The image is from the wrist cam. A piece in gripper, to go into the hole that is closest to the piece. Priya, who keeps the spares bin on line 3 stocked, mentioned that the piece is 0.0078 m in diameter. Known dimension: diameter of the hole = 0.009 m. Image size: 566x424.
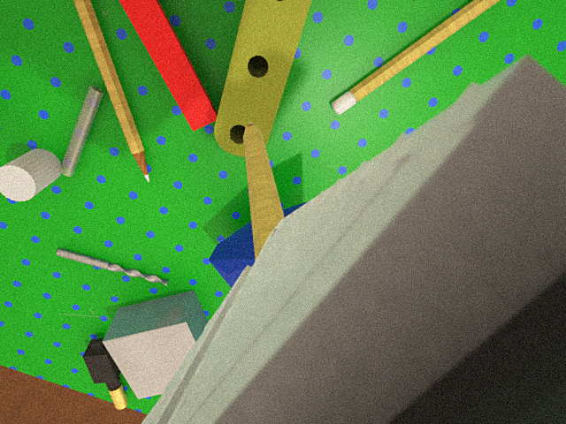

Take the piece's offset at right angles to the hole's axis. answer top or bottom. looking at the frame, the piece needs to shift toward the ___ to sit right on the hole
bottom
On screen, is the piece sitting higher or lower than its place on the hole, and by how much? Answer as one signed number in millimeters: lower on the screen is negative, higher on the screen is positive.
+5.9 mm
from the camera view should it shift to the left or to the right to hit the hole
to the left
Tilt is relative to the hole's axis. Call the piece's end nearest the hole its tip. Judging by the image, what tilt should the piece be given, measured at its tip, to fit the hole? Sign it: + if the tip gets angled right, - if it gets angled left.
4°
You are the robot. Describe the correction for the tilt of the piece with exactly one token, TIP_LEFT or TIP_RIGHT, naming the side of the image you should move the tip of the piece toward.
TIP_RIGHT
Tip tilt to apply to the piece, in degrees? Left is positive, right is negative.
-4°
